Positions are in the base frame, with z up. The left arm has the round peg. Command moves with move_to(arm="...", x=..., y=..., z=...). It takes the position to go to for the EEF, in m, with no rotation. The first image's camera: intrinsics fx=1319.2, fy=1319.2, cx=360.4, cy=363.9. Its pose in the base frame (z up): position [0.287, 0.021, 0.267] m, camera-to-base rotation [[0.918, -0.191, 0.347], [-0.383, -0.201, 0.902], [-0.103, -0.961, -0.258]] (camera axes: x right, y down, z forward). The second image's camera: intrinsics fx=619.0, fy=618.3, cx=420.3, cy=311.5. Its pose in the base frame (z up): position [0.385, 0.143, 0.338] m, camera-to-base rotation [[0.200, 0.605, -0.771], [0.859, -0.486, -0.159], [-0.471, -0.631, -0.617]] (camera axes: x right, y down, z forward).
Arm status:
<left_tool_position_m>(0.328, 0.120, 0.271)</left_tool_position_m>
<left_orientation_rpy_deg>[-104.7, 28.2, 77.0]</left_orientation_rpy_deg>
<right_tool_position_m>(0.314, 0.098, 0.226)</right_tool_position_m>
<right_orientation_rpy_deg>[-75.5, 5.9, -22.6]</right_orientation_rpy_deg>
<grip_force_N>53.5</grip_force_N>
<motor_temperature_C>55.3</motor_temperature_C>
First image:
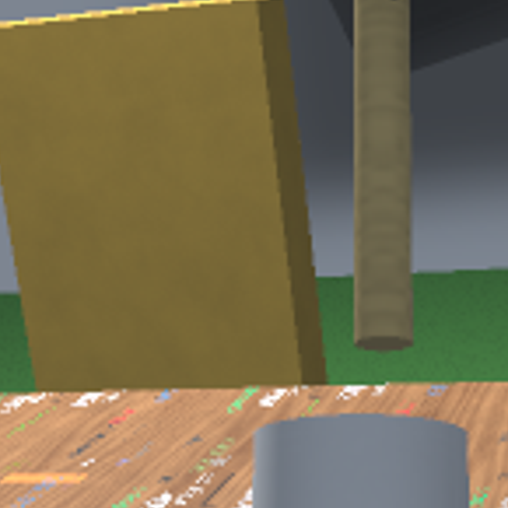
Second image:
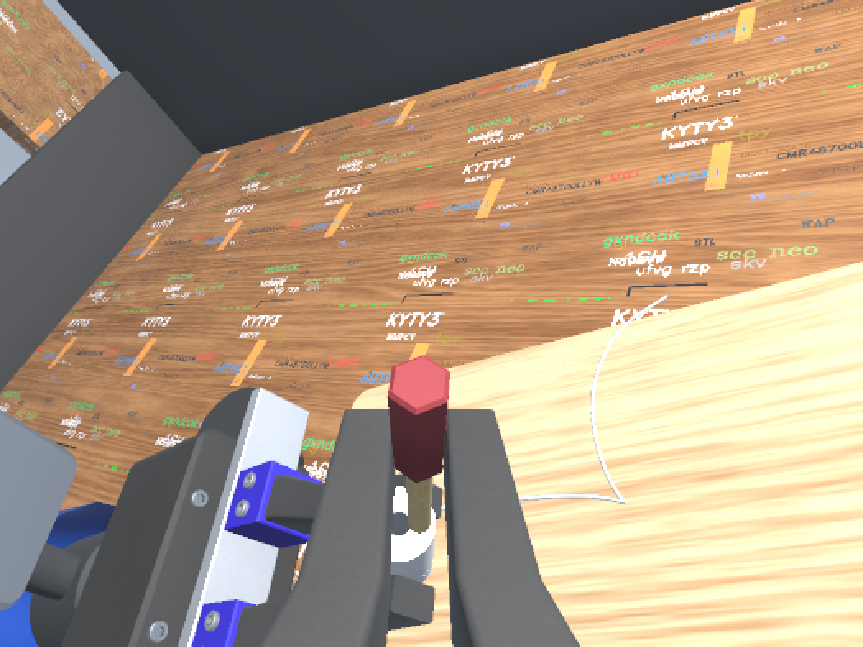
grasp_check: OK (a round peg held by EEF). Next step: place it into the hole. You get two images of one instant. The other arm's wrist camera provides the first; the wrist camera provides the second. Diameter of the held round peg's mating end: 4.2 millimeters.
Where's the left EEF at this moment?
(0.328, 0.120, 0.271)

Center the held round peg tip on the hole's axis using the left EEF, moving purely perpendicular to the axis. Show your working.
Now at (0.328, 0.120, 0.271)
Move by (-0.003, -0.003, 0.002)
x: 0.328 - 0.003 = 0.325
y: 0.120 - 0.003 = 0.117
z: 0.271 + 0.002 = 0.273
Final answer: move_to(arm="left", x=0.325, y=0.117, z=0.273)
